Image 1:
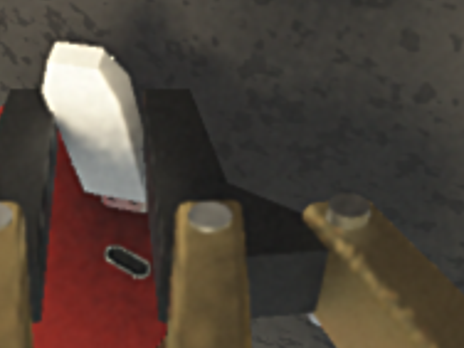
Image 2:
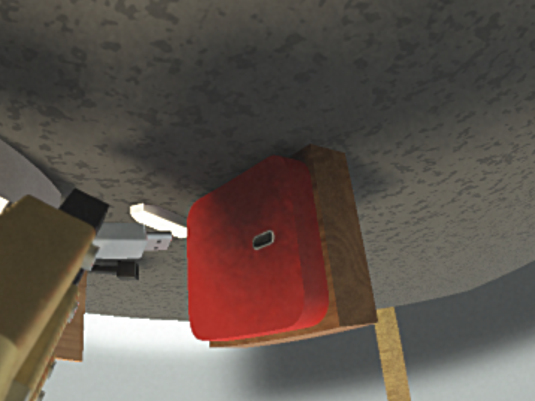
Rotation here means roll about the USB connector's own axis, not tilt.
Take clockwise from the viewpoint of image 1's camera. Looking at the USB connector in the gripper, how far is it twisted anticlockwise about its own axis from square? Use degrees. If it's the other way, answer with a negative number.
-17.6
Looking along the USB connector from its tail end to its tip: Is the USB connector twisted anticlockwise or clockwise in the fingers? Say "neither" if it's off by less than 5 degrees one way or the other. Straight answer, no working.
clockwise
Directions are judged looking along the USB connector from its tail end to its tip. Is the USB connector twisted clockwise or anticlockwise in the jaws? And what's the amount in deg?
17.6 degrees clockwise
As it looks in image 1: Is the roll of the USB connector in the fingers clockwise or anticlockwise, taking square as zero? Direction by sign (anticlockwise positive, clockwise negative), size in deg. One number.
-17.6
